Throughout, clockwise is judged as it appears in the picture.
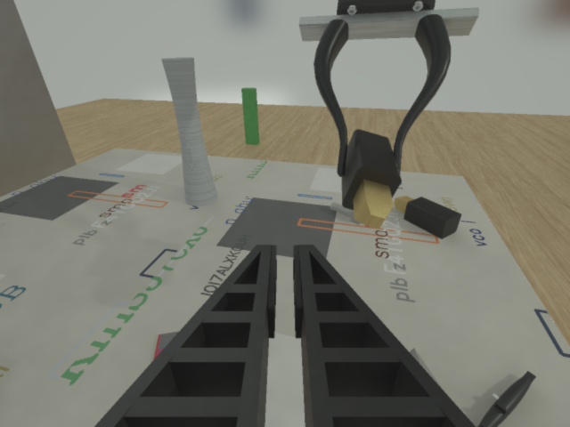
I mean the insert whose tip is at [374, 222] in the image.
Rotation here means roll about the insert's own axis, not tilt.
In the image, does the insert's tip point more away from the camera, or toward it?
Toward
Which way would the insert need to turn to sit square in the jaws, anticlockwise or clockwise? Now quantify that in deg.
18 degrees anticlockwise
